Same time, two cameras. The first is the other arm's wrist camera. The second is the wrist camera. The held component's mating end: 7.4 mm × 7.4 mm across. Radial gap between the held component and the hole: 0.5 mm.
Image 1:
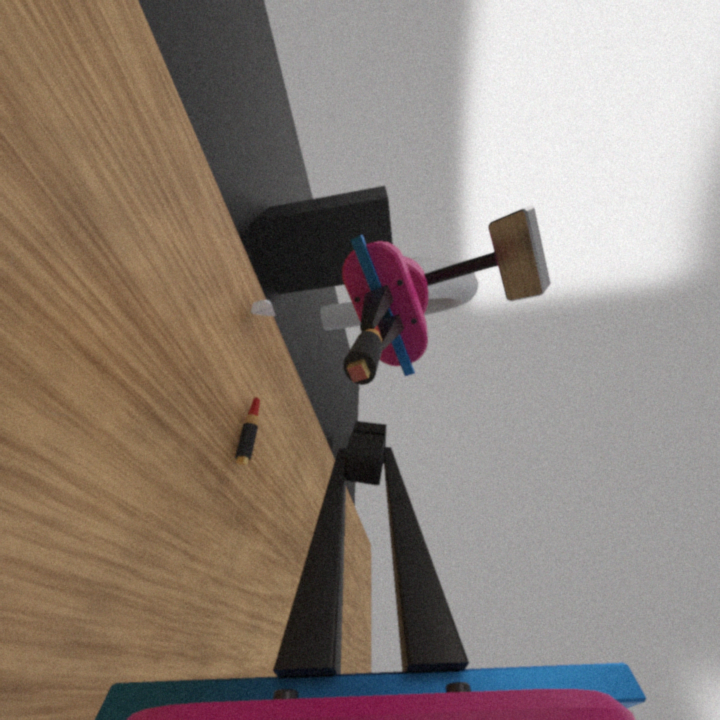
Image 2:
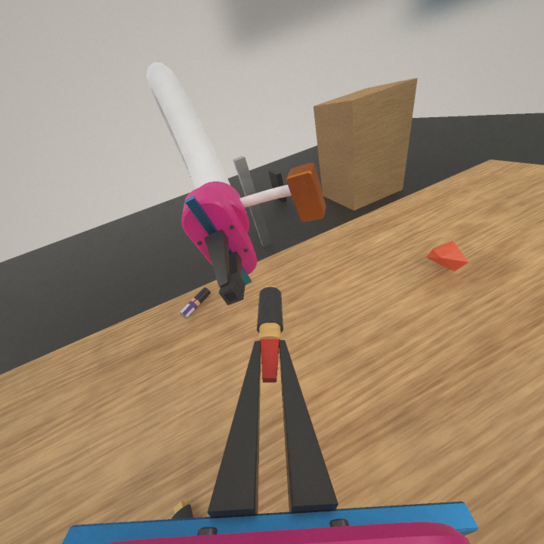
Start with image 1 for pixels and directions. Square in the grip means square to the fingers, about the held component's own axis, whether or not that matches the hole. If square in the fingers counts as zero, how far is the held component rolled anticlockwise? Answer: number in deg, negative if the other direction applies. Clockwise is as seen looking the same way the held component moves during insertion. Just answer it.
0

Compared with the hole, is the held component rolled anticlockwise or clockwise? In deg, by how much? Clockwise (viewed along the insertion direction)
23 degrees clockwise

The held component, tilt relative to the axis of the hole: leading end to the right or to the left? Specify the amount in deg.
1 degree right

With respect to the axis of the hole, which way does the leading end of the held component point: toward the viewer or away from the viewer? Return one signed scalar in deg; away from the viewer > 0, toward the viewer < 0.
-3

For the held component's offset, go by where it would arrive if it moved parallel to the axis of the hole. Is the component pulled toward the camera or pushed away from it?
pulled

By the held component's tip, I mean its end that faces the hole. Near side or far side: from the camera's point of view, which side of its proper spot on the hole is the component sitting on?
Near side
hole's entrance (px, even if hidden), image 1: (371, 434)
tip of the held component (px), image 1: (357, 373)
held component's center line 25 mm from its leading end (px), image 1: (365, 353)
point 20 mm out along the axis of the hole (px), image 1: (377, 410)
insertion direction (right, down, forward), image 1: [-0.19, 0.39, -0.90]
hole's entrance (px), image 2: (231, 296)
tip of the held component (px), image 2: (270, 289)
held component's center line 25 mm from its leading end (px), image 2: (270, 312)
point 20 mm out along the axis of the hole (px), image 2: (227, 314)
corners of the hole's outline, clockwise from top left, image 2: (223, 294), (233, 291), (238, 298), (229, 302)
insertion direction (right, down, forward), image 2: [-0.04, -0.52, 0.85]
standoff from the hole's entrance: 0.4 mm
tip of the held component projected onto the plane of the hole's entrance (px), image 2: (270, 289)
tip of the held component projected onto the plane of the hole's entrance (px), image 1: (357, 373)
